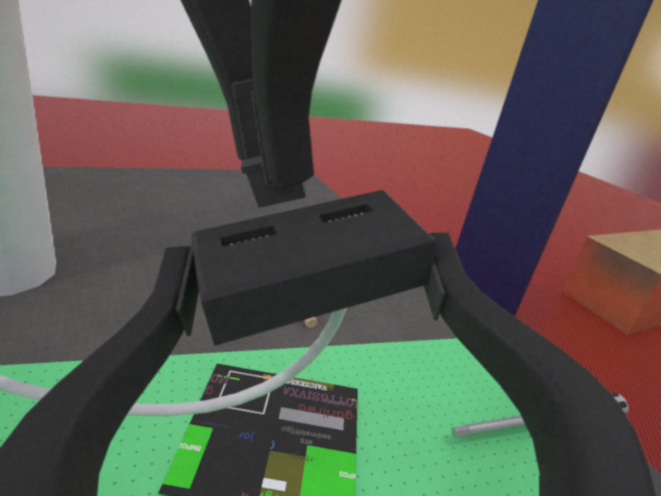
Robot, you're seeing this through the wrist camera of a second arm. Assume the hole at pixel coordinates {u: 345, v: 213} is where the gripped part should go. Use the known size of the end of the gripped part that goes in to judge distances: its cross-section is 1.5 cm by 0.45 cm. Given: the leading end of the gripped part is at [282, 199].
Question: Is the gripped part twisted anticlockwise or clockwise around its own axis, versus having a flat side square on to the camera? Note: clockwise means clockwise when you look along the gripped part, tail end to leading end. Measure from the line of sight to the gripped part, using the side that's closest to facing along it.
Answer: Clockwise
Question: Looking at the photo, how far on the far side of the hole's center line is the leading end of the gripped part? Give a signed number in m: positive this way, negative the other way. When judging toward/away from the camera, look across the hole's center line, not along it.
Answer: 0.0099
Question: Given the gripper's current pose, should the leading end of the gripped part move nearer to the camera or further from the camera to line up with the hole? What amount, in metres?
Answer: Nearer, 0.0099 m
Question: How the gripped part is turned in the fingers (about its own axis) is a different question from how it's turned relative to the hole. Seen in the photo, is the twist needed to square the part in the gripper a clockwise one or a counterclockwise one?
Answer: It's a counterclockwise twist.
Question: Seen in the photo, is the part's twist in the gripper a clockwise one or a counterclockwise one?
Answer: It's a clockwise twist.
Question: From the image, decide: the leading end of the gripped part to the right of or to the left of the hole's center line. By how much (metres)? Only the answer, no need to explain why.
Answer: Left, 0.0185 m
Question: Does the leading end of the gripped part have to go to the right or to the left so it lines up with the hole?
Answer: Right
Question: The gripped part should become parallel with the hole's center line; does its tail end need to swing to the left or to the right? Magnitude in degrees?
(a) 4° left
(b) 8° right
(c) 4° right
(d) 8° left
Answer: b
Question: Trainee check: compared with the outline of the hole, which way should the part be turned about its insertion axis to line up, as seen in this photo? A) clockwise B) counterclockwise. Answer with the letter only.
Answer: B
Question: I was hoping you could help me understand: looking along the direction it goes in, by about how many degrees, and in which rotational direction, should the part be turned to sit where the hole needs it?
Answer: 15° counterclockwise
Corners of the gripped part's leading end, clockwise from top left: [259, 201], [305, 190], [306, 197], [258, 208]
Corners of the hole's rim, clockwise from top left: [318, 215], [367, 203], [373, 211], [323, 223]
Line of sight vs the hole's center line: 60°
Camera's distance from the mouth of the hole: 12.7 cm
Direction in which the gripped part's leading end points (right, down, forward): [0.21, 0.78, 0.58]
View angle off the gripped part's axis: 62°
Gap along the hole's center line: 0.0013 m
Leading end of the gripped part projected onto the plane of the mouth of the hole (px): [282, 203]
